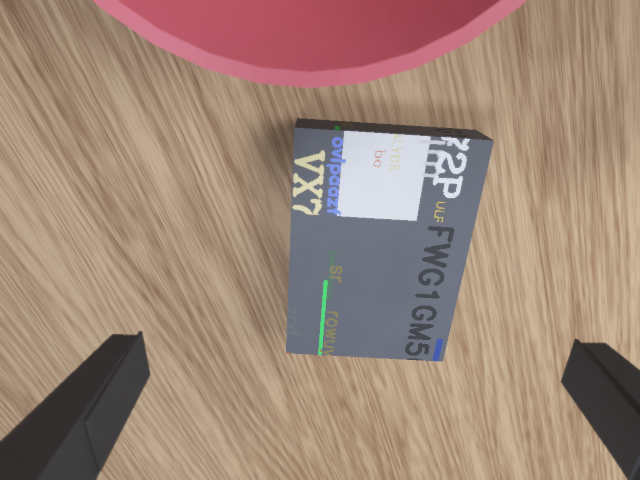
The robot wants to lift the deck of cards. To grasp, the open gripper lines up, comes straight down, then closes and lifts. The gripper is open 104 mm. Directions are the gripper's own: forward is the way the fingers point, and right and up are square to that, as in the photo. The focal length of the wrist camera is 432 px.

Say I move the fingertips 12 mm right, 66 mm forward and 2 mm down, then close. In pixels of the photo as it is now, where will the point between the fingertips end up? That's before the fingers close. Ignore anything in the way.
(374, 247)

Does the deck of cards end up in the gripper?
Yes
